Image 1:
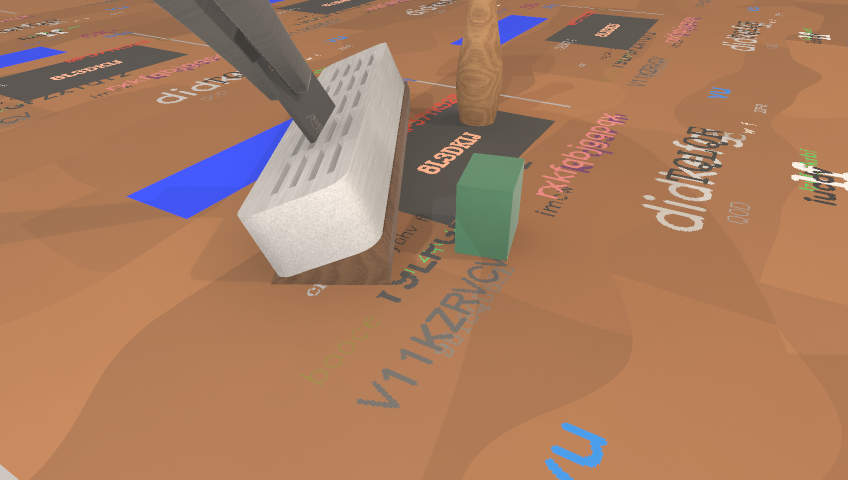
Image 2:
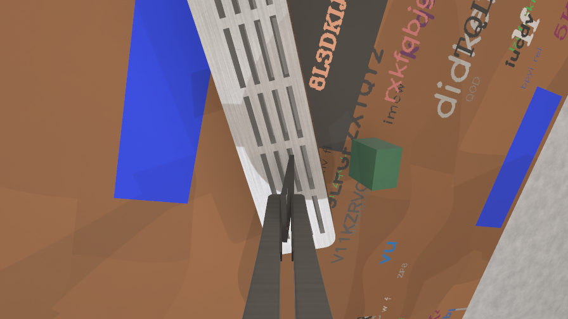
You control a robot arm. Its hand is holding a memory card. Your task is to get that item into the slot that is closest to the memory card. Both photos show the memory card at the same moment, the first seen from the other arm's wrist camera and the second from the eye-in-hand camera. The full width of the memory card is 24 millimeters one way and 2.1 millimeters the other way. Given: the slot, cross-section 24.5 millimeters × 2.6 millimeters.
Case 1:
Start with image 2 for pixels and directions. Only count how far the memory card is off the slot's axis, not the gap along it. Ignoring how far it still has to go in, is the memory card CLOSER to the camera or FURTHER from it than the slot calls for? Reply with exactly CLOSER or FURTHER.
FURTHER
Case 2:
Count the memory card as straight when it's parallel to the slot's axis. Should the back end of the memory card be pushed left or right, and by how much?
Right, 5°
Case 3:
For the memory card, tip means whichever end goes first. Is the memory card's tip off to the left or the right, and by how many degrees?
The right, 5°
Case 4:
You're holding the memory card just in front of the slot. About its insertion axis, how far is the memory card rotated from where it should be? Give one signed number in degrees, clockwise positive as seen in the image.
+13°
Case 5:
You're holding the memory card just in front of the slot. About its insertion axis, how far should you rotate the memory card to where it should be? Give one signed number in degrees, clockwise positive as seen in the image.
-13°
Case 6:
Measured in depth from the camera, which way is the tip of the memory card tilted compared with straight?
Toward the camera
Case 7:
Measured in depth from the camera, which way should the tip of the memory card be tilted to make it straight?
Away from the camera
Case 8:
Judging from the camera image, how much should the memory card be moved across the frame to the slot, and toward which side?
1.2 mm toward the right
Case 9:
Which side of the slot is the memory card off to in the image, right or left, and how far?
Left, 1.2 mm
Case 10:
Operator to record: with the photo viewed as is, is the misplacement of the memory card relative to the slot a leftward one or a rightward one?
Leftward
